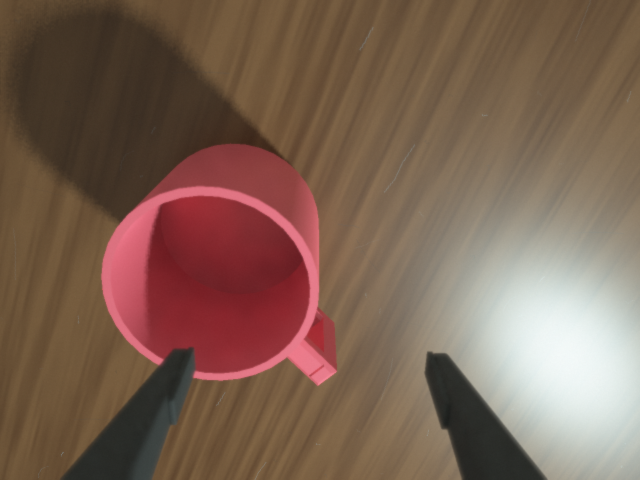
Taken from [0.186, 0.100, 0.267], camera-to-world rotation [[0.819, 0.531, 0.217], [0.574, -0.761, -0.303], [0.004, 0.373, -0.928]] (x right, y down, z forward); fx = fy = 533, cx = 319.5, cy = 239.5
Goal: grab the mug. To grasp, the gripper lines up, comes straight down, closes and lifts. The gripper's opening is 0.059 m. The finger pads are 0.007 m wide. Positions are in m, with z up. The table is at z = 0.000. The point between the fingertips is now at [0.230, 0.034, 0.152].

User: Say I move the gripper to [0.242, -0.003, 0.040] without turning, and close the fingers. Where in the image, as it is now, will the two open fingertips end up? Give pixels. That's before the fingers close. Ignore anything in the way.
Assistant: [227, 288] and [351, 290]

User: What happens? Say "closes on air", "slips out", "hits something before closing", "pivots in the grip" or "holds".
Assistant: holds
